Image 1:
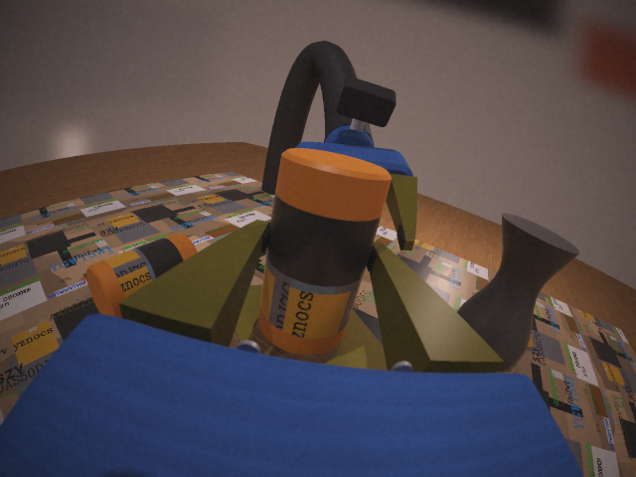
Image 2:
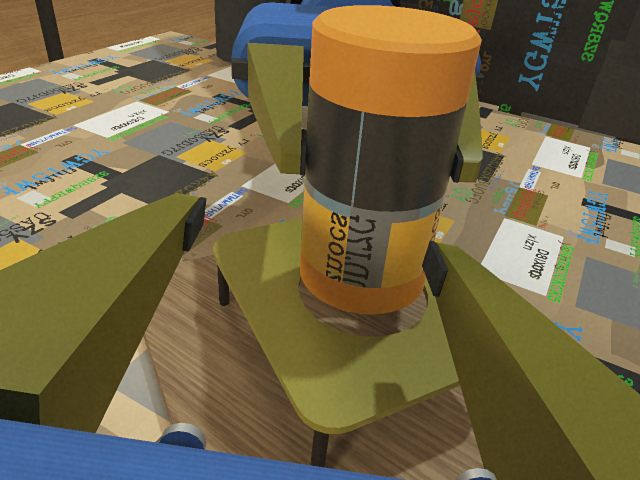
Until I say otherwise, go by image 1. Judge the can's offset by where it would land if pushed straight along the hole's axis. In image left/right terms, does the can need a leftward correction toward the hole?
Yes
